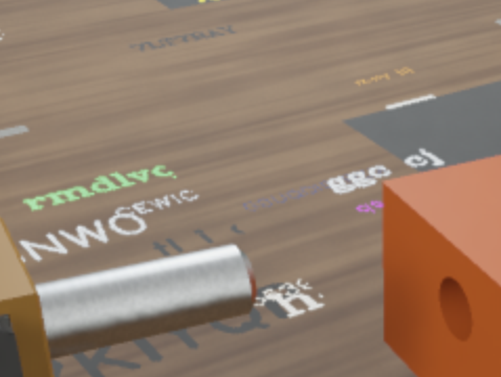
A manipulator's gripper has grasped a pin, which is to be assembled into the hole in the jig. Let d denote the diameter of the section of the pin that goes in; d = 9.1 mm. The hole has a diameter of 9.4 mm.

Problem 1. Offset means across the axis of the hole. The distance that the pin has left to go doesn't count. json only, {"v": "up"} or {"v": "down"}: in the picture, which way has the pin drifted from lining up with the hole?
{"v": "up"}
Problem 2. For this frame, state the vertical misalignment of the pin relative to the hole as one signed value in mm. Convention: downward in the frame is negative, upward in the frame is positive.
+11.2 mm
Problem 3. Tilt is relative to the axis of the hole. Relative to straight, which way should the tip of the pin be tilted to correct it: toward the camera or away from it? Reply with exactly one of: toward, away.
away
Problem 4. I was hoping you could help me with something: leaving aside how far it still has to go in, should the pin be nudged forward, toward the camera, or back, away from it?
back
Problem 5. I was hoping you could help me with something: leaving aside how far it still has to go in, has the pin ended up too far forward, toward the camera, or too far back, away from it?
forward
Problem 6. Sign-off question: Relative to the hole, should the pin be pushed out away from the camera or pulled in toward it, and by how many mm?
Out away from the camera, 2.7 mm
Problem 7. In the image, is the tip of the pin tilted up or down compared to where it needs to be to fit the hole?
down
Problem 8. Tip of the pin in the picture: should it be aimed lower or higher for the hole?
higher
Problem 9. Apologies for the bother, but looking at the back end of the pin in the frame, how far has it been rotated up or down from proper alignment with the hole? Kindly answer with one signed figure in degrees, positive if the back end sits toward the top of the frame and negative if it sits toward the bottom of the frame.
+2°
